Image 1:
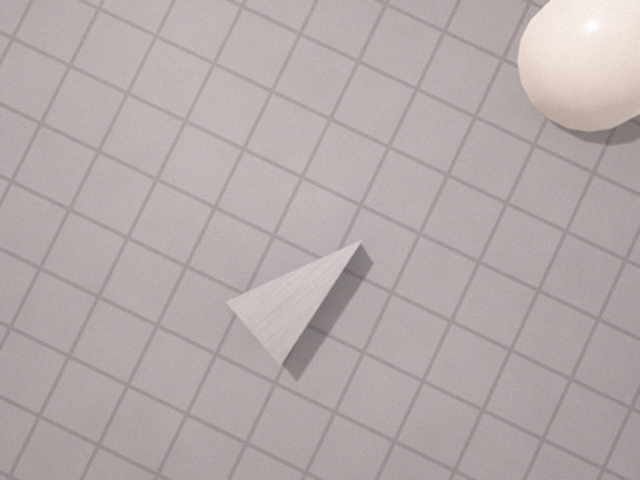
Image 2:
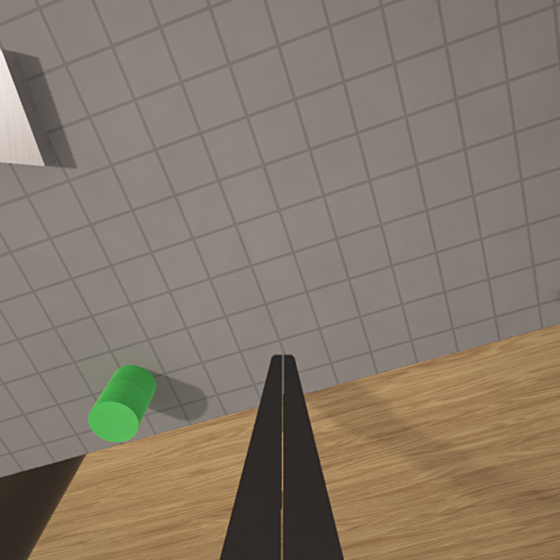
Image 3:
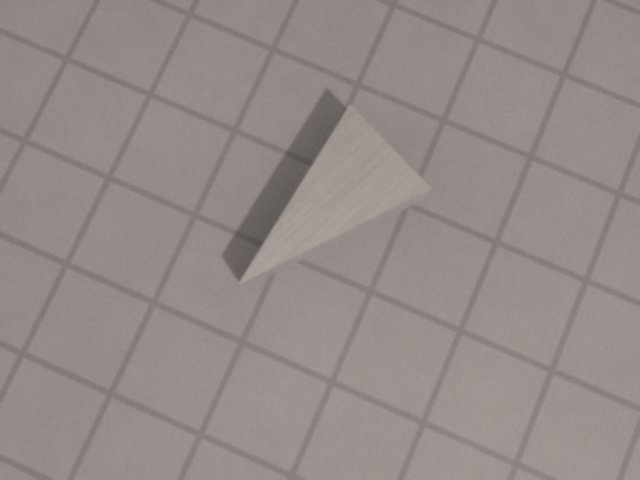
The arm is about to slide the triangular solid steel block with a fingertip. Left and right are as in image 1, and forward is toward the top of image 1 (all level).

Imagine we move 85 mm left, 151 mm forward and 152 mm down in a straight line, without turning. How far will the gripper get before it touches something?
All the way
